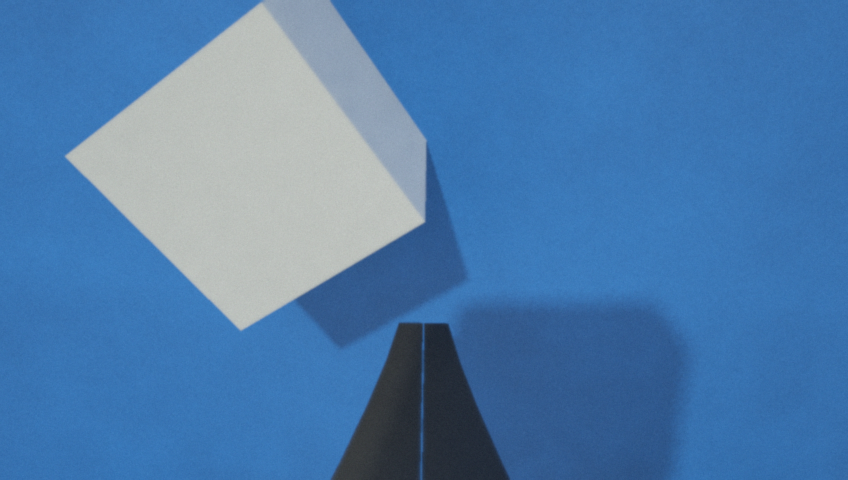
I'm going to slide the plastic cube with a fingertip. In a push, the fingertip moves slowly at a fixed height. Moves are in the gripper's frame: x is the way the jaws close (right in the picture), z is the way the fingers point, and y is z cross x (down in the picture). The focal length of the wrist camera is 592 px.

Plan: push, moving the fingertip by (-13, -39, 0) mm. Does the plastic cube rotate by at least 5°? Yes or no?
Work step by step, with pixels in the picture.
The push goes from (423, 337) to (339, 118).
In the picture, it goes mostly up.
The center of mass is at (278, 146). Projected to the push's height, it's at (271, 157).
The push's line passes right of the center of mass.
Pushing up, right of the center of mass, turns it counterclockwise.
Answer: Yes

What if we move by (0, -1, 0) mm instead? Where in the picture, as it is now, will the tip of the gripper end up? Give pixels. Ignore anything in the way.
(423, 331)

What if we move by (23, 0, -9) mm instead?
(561, 374)

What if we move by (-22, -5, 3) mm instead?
(300, 302)
